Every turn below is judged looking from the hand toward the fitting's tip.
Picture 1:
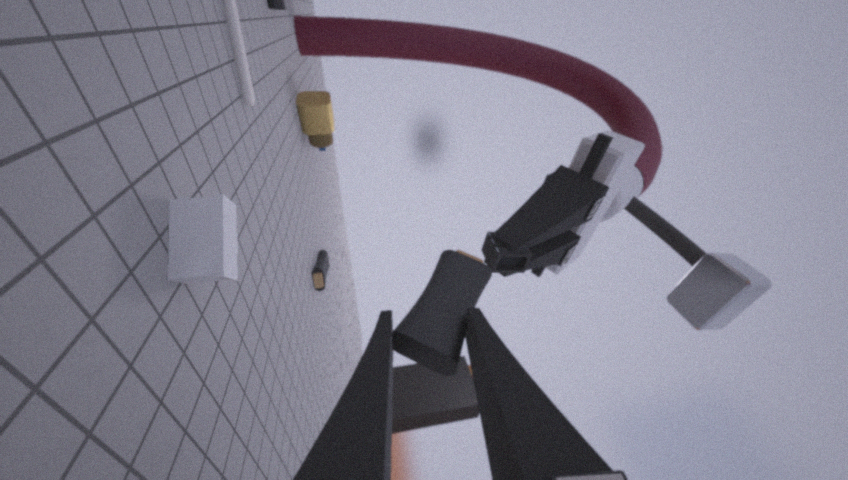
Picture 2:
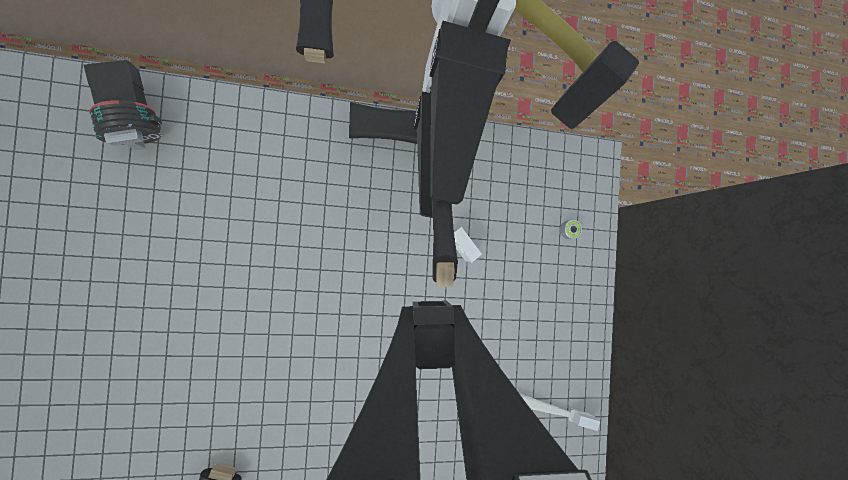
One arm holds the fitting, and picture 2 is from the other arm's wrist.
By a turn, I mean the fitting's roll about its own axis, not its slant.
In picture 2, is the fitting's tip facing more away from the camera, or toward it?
toward

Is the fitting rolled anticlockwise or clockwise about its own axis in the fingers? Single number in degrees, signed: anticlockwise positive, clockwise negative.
-13
